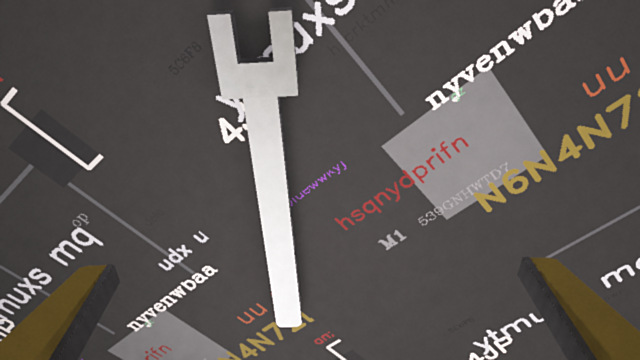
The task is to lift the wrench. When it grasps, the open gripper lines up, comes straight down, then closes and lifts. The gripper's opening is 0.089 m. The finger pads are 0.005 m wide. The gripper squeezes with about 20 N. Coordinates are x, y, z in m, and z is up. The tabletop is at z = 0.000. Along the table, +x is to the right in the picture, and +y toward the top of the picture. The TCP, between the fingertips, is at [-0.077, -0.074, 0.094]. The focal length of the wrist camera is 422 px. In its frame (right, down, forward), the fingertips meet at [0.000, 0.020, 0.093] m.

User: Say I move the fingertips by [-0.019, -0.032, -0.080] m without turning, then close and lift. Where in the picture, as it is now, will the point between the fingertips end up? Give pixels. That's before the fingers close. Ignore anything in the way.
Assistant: [271, 194]

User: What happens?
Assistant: The fingers miss it, and close on air.

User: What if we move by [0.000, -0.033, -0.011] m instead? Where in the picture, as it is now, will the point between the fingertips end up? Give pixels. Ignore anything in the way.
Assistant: [318, 329]

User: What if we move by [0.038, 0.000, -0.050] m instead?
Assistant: [435, 161]

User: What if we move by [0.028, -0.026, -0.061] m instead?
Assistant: [391, 208]

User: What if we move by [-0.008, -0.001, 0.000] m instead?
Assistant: [285, 274]

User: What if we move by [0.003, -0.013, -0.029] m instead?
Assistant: [326, 232]

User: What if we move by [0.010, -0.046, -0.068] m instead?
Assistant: [342, 237]
